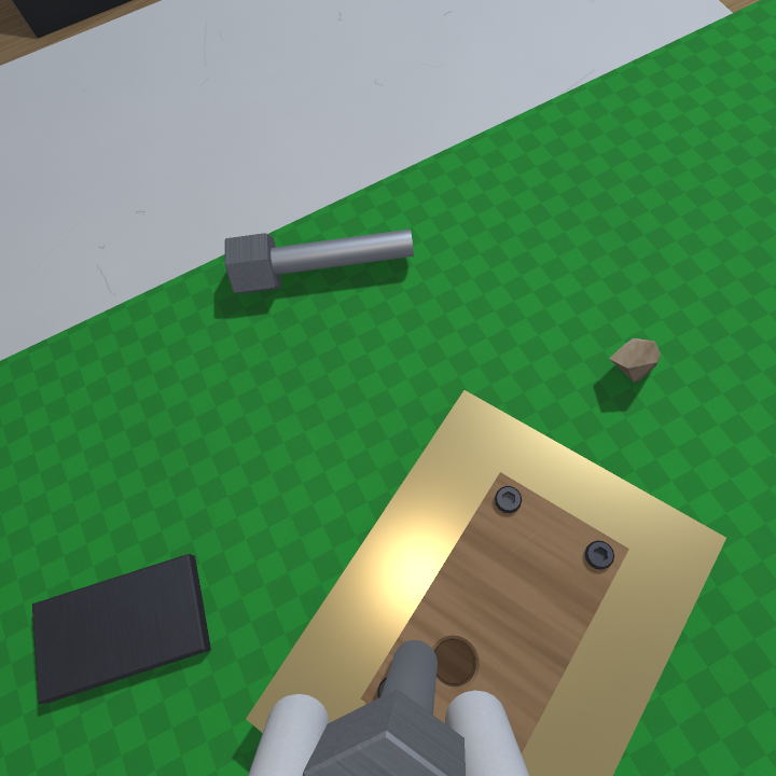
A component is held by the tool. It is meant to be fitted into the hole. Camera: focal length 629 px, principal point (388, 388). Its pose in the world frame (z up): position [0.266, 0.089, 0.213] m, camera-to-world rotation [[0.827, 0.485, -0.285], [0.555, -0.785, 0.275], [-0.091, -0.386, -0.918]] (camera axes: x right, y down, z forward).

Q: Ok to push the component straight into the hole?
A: Not yet. Swing the component's back end 15° up in the image, pivoting on its tip. Shift the component 9.0 mm right. Then guide it straight in.

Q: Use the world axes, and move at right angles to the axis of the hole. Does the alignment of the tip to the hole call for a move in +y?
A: Yes

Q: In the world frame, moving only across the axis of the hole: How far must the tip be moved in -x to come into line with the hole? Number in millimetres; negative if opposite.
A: -7.5

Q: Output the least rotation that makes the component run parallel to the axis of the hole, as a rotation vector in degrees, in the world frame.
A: [-13, -8, 0]

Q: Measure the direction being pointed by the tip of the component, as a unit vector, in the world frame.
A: [-0.13, 0.22, -0.97]

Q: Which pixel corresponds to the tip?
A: (415, 663)

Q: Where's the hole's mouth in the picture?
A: (453, 662)

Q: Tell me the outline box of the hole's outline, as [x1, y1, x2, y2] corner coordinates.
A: [431, 638, 476, 687]

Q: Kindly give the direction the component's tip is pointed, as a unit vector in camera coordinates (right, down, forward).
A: [0.10, 0.13, 0.99]

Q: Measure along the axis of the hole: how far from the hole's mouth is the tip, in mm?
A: Can't tell exactly when looking along the axis: probably 0 to 7 mm. A side view would help.

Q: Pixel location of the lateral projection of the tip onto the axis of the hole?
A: (453, 662)

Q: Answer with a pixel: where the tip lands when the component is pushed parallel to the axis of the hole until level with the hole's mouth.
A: (416, 662)
